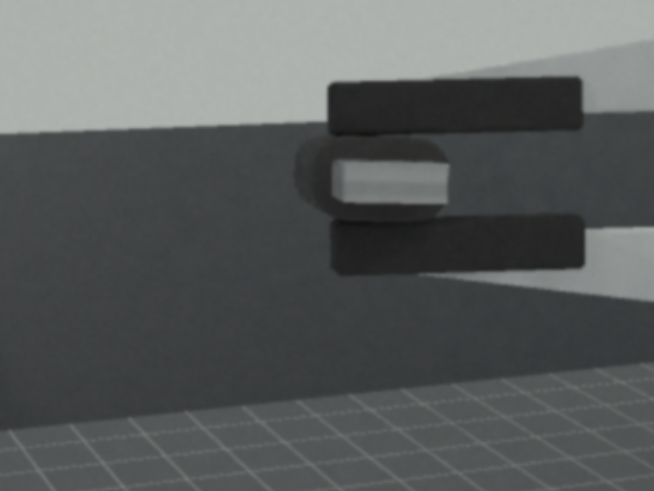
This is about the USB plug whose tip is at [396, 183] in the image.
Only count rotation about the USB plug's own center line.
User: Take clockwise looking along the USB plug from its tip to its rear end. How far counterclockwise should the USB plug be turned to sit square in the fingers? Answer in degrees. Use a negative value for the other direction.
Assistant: 3

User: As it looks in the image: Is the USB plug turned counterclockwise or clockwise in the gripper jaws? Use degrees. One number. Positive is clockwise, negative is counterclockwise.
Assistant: 3
